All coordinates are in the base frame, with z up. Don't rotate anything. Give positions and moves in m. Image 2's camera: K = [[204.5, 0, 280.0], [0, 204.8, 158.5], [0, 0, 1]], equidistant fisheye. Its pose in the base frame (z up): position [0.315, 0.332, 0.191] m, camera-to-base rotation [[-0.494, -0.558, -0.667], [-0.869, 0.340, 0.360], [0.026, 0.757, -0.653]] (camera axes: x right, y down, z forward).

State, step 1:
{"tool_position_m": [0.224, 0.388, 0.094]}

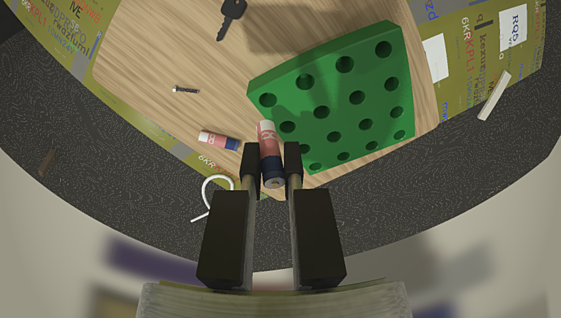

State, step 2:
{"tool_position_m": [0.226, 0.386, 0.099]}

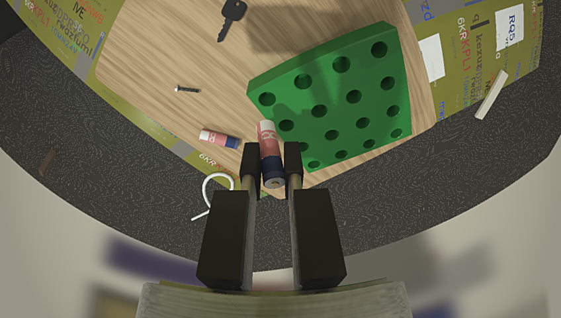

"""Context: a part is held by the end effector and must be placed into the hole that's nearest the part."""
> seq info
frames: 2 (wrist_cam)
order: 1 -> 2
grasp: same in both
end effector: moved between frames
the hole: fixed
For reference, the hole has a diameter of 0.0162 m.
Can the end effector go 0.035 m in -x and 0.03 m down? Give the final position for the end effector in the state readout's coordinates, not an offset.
[0.191, 0.386, 0.069]
